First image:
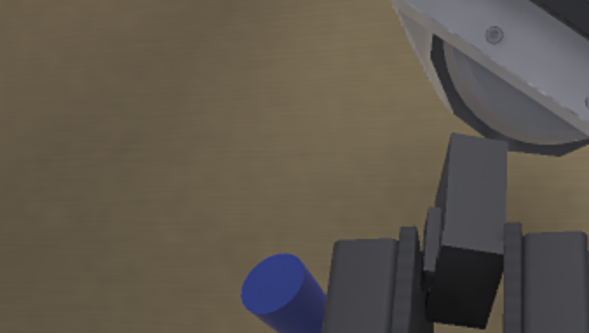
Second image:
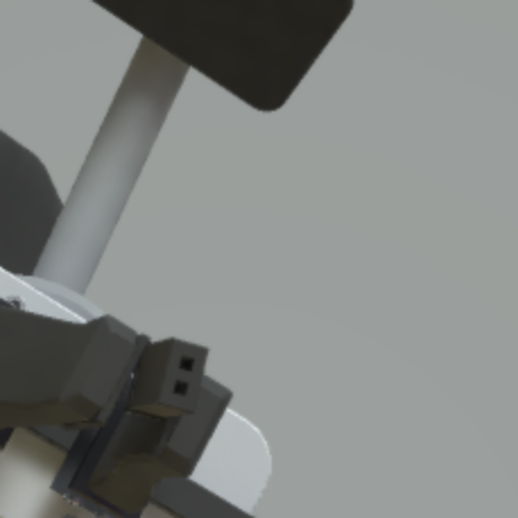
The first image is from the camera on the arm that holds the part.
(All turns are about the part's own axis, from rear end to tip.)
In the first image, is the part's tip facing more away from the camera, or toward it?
away

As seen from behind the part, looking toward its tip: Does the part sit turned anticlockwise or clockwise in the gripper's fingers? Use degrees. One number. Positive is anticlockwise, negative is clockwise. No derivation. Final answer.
-16

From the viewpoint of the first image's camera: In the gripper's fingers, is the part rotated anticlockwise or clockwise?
clockwise
